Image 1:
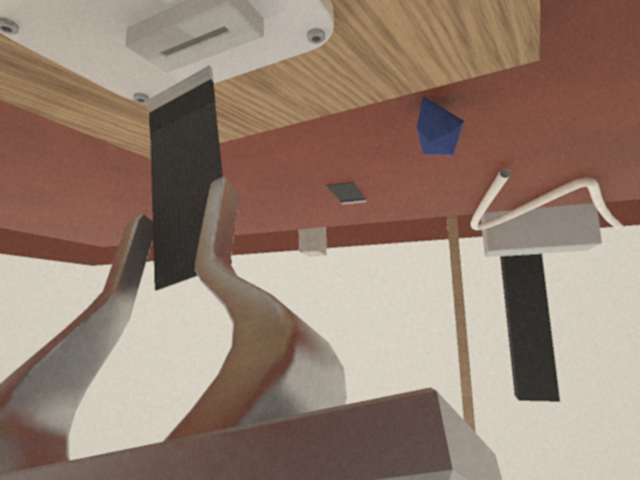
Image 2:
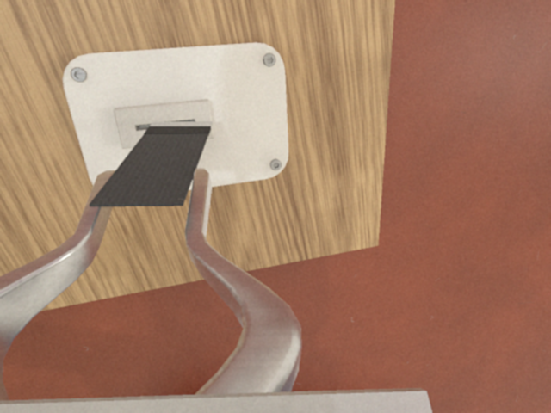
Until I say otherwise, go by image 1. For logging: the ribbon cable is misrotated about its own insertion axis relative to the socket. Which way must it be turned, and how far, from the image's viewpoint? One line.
counterclockwise 2.6 degrees
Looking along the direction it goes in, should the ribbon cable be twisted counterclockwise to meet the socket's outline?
Yes.
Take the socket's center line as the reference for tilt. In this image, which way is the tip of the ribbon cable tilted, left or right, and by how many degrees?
Left, 4.3 degrees
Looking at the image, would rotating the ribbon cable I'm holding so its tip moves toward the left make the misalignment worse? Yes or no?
Yes
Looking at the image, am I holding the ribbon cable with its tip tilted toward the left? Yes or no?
Yes
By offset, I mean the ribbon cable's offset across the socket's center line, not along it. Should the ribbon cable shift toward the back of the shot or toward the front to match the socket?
Toward the front
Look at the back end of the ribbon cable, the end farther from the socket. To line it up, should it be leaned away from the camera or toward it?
Away
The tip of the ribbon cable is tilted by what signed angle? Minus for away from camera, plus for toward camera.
-14.6°
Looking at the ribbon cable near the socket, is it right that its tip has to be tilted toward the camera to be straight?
Yes
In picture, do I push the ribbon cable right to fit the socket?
Yes
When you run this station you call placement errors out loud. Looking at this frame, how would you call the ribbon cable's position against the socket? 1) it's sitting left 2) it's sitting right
1
